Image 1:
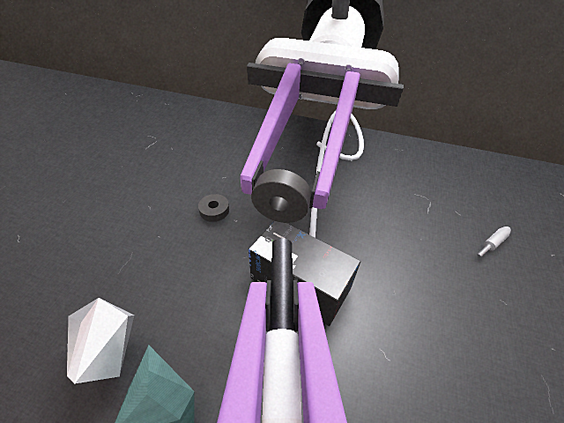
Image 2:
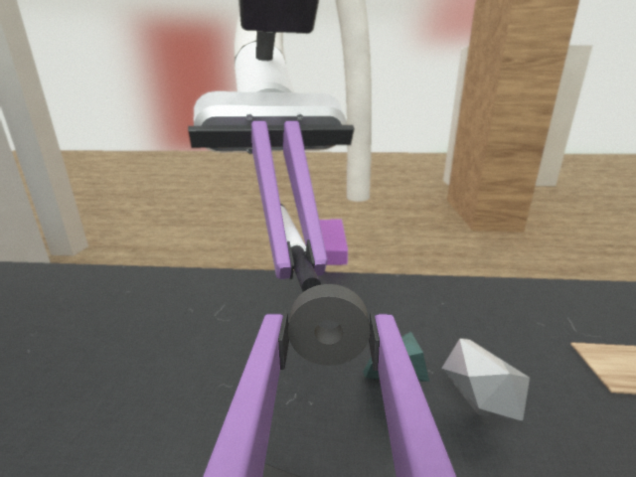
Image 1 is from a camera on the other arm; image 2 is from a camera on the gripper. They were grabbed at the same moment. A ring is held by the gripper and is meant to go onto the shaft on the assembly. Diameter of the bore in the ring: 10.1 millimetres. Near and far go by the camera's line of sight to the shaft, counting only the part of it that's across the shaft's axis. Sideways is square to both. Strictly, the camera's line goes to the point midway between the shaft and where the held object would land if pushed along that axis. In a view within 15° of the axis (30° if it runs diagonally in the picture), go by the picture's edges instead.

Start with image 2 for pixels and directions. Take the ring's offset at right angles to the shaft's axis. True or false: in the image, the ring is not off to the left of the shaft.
True

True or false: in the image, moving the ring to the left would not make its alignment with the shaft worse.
True

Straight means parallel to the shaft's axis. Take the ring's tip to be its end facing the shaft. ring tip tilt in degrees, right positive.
14

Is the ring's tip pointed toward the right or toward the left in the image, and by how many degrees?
Toward the right, 14°

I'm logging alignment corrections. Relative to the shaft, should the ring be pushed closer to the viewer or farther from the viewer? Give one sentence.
It should be pushed closer to the viewer.
